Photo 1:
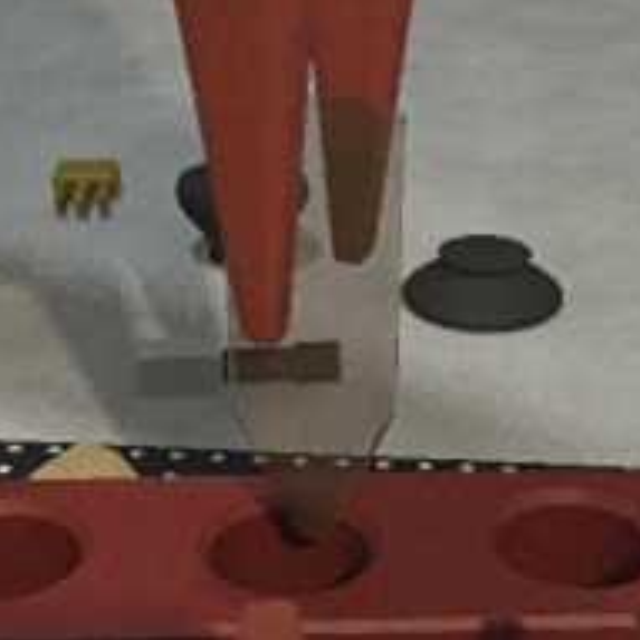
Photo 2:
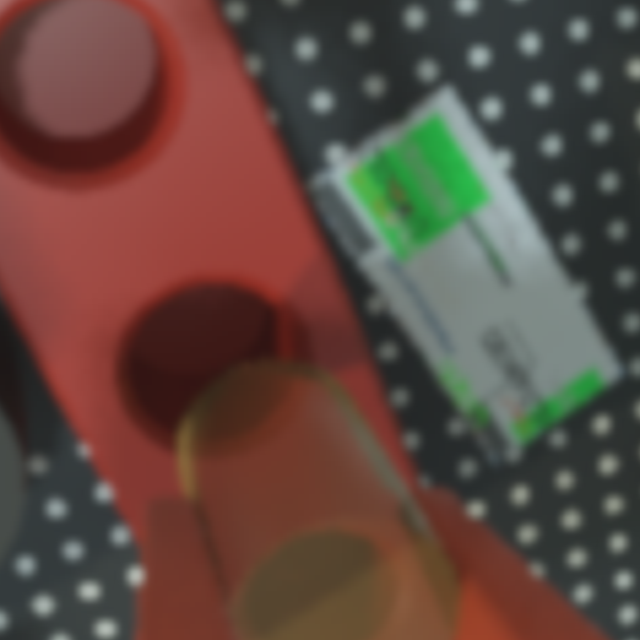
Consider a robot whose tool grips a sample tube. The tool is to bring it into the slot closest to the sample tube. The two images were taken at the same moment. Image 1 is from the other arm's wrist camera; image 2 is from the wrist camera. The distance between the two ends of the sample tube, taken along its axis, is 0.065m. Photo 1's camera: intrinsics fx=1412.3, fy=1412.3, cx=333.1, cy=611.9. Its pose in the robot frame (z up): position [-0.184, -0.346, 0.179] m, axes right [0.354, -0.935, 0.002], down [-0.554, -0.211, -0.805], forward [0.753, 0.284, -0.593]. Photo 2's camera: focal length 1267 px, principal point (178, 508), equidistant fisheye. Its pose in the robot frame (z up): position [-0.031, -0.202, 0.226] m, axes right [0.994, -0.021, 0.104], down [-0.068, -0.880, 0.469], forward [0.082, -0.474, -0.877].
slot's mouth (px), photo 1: (289, 541)
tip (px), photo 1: (315, 529)
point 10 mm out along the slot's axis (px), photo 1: (288, 488)
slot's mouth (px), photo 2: (214, 368)
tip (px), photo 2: (245, 384)
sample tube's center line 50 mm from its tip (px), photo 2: (314, 551)
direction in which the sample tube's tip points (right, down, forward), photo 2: [-0.11, -0.46, 0.88]
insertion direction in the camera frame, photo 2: [-0.10, -0.47, 0.88]
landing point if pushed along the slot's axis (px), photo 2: (244, 384)
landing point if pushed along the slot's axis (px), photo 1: (315, 530)
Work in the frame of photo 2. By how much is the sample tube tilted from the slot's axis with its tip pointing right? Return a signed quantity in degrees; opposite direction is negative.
-1
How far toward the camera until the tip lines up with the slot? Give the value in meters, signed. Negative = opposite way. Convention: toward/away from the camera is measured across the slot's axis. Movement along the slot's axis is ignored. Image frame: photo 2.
0.0040
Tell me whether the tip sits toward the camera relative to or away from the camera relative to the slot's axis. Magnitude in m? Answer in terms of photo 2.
away, 0.0040 m
